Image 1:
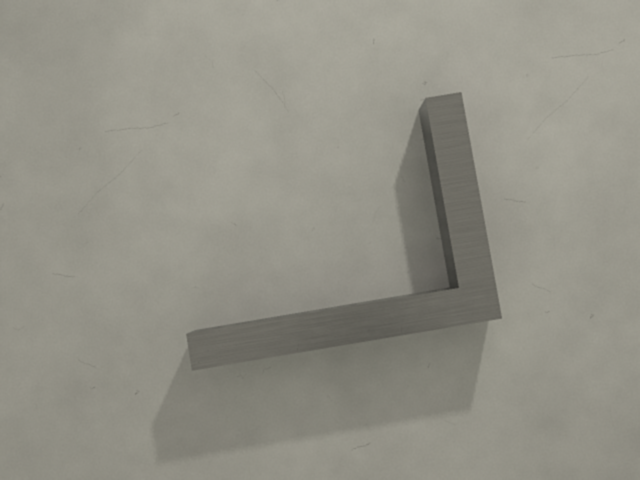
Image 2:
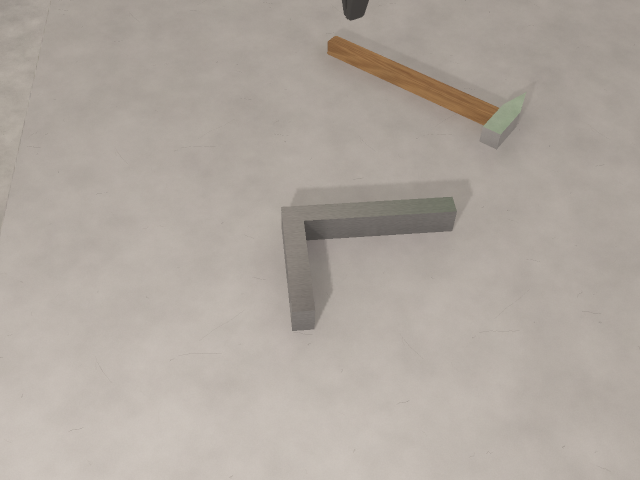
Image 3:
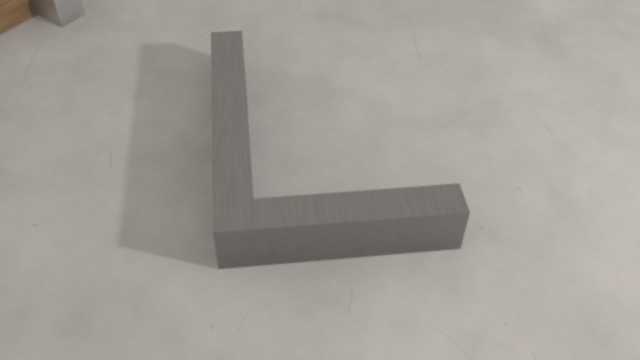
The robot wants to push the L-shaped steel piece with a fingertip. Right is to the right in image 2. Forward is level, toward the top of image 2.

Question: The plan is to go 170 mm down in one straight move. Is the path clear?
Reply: Yes.
